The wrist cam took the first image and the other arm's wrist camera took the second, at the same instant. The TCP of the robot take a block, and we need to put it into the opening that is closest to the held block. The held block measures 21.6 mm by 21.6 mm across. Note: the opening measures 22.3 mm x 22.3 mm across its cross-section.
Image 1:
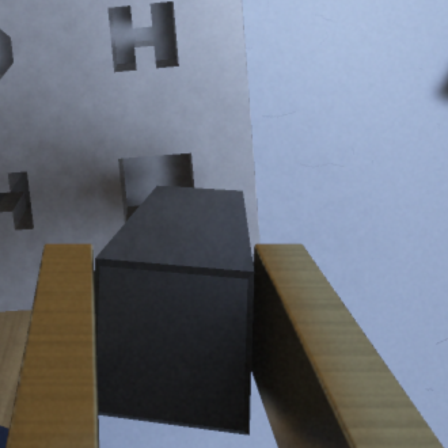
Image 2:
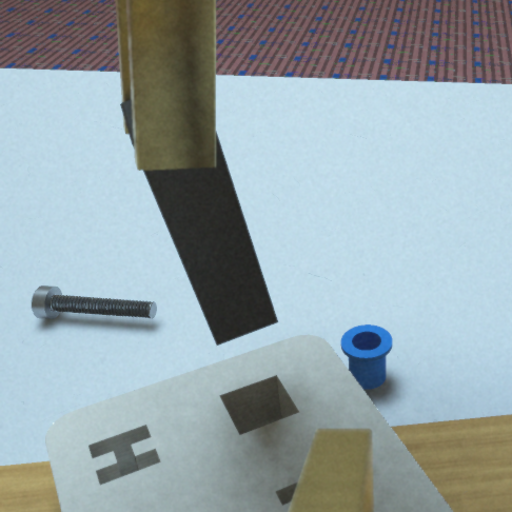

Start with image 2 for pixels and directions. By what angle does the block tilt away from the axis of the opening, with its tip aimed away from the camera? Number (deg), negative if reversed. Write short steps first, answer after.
If it were straight, the block would be seen about 53° from end-on
It's seen about 45° from end-on
Its rear end leans 53 - 45 = 8° toward the camera, so its tip points away from the camera
Final answer: 8
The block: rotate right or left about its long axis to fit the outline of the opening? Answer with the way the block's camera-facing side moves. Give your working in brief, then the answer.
Across its tip, its midline runs from (212, 325) to (268, 304)
Matched to the opening, that would run from (213, 327) to (267, 302)
So it's rolled about 7° left
Final answer: right
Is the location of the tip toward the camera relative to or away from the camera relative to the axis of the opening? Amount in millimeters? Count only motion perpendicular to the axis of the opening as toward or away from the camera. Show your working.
Image 2: tip at (240, 314), opening at (259, 403)
Image 1: tip at (198, 230), opening at (157, 191)
Let g be the gap along the axis, d the offset away from image 2's camera, and s the offset to the right in image 2
s ≈ -2.0 mm
In image 2 it looks 31.2 mm out along the axis: 0.72 g + 0.69 d = 31.2
In image 1 it looks 9.9 mm across the axis (right is positive): 0.98 d - 0.2 s = 9.9
Solving: g = 34.0 mm, d = 9.7 mm
Final answer: away, 9.7 mm
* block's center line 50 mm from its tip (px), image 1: (185, 280)
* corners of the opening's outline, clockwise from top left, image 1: (118, 158), (191, 152), (197, 223), (125, 228)
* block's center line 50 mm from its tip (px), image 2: (199, 204)
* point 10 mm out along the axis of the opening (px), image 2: (256, 383)
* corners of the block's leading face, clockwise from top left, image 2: (206, 306), (260, 286), (275, 323), (219, 344)
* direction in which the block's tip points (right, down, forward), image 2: [0.09, 0.73, 0.68]
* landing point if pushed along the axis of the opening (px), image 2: (250, 386)
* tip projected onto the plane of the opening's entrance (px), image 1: (190, 190)
